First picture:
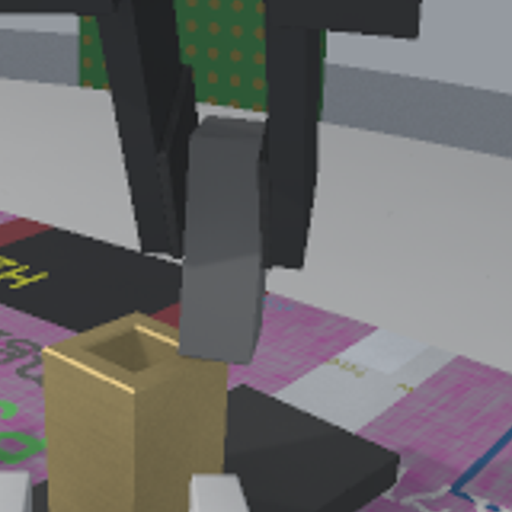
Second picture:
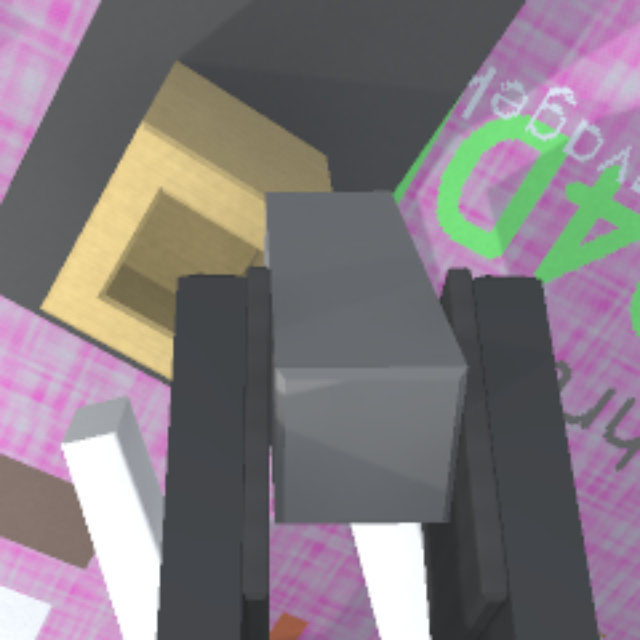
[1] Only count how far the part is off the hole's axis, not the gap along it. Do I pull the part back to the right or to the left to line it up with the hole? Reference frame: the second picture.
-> left
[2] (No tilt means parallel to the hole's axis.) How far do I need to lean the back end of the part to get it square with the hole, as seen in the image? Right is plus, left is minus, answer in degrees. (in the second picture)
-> -2°
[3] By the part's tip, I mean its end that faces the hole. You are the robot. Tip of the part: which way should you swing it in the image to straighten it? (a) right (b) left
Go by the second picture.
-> a
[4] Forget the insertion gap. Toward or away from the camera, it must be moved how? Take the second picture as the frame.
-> Away from the camera
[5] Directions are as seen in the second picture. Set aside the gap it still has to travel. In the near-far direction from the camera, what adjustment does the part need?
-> Move it farther from the camera.
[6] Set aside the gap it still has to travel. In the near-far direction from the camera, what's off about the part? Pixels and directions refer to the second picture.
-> It's too near the camera.
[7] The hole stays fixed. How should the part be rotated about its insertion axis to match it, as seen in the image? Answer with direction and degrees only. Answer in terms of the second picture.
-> clockwise 32 degrees
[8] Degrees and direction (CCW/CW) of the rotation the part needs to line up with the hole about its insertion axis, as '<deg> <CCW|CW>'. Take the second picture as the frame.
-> 32 CW
